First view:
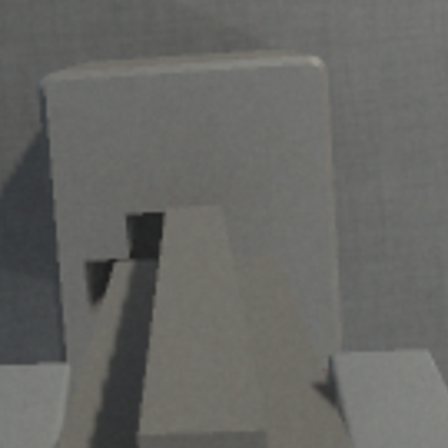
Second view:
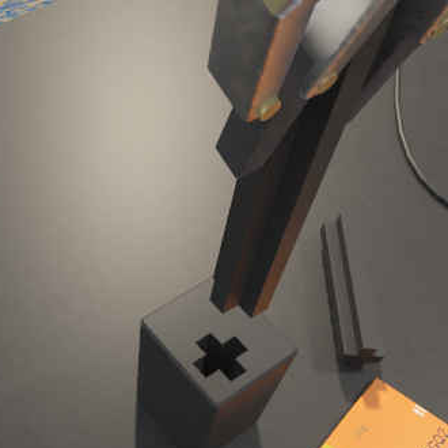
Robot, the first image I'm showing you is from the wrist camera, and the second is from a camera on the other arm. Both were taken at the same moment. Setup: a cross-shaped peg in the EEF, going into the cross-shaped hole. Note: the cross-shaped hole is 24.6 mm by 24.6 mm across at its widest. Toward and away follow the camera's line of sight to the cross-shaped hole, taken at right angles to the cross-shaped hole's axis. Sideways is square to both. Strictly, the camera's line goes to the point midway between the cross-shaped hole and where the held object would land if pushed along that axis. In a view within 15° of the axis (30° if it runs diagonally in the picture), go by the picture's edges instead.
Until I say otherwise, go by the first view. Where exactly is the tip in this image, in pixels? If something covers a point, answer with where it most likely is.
(196, 285)
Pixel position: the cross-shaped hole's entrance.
(157, 282)
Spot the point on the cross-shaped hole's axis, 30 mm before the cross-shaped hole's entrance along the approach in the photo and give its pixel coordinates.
(152, 322)
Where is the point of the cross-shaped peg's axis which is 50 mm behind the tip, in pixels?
(200, 378)
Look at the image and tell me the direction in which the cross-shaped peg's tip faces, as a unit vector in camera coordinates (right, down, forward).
[0.00, -0.12, 0.99]
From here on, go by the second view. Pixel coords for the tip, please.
(239, 293)
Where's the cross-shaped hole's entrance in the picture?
(220, 356)
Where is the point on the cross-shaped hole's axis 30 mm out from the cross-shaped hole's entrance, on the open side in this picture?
(234, 316)
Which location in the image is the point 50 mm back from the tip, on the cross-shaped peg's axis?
(273, 189)
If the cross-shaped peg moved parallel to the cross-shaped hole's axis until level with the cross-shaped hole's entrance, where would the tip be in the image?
(224, 339)
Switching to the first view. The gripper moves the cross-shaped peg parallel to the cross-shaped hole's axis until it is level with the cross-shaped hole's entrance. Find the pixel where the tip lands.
(195, 247)
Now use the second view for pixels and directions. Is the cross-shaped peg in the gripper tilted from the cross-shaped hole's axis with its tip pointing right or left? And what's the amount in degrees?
0°
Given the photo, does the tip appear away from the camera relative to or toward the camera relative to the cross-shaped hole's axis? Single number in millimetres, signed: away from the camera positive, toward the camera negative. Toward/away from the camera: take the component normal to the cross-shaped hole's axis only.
9.1
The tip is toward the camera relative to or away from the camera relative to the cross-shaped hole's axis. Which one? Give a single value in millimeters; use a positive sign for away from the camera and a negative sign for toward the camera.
9.1
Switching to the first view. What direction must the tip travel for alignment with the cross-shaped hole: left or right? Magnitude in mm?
Left, 6.7 mm
